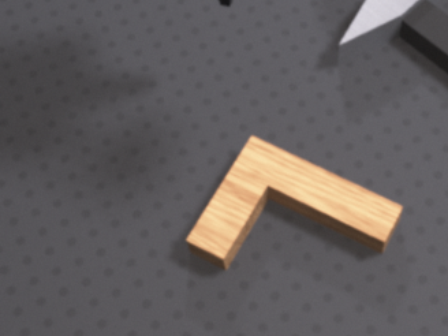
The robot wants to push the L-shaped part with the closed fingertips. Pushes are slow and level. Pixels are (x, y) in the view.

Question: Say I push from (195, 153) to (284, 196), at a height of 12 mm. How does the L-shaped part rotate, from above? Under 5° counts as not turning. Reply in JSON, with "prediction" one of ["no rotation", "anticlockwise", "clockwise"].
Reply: {"prediction": "no rotation"}
